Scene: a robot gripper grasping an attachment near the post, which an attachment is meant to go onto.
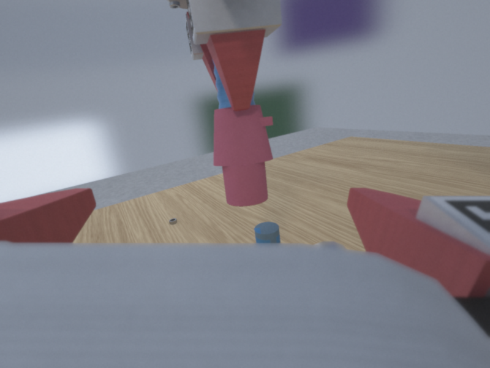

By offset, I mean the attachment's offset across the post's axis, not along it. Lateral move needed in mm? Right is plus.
8.0 mm

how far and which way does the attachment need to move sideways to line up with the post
8.0 mm right

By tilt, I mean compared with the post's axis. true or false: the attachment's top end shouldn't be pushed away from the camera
true

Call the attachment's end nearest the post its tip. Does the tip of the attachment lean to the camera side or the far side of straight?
It leans to the camera side, by 6°.

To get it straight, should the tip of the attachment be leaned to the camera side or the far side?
Lean it 6° to the far side.
